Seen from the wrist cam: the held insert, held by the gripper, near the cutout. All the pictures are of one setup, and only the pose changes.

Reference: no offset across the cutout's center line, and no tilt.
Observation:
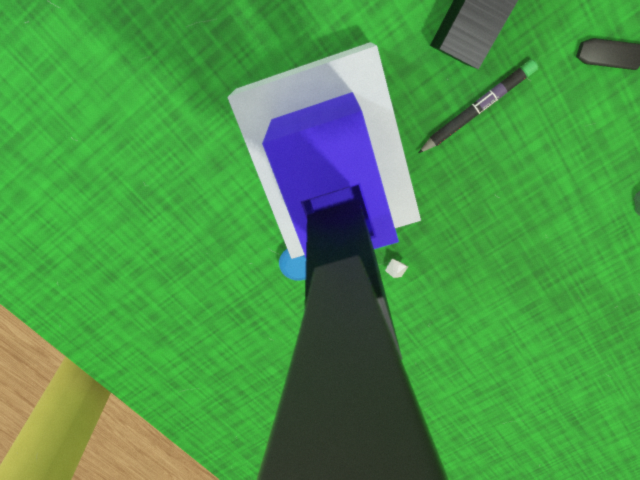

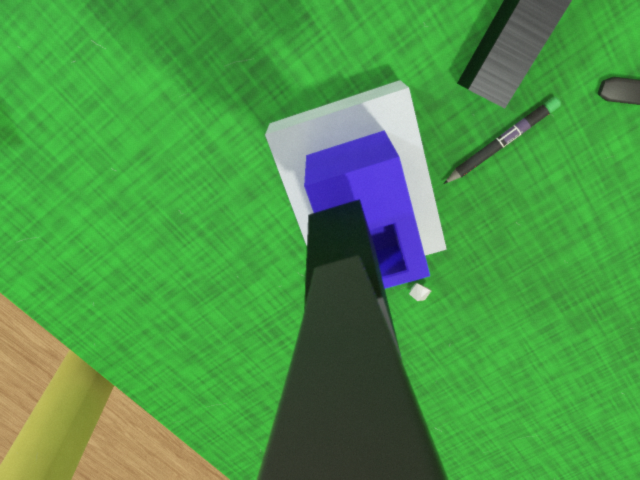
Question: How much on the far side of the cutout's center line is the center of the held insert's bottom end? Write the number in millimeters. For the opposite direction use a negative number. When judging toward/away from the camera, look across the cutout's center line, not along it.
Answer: -26
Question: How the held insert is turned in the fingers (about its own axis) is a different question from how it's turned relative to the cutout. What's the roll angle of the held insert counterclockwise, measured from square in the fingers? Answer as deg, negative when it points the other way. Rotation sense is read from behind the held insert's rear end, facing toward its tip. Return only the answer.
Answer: 0
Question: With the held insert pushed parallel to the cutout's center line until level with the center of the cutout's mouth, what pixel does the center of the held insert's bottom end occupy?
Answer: (340, 216)
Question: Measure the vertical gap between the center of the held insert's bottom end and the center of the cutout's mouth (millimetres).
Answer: 17

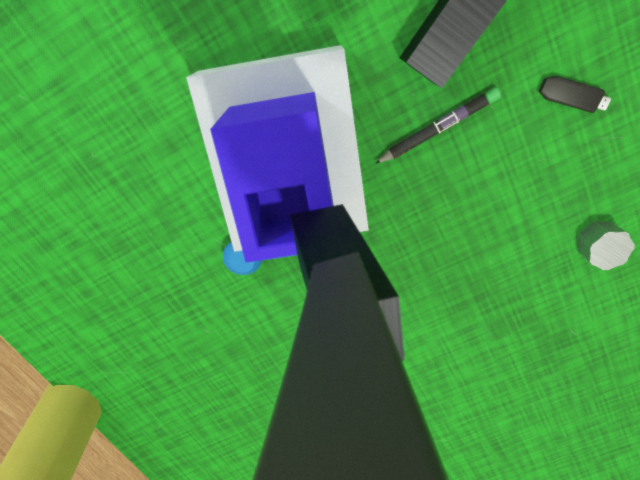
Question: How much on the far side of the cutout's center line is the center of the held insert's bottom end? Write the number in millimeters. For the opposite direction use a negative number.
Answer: 2
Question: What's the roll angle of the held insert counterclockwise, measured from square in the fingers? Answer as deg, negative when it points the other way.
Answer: -9
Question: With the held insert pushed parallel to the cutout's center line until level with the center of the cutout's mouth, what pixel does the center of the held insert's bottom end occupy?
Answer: (320, 224)
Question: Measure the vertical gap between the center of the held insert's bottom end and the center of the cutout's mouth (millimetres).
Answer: 11
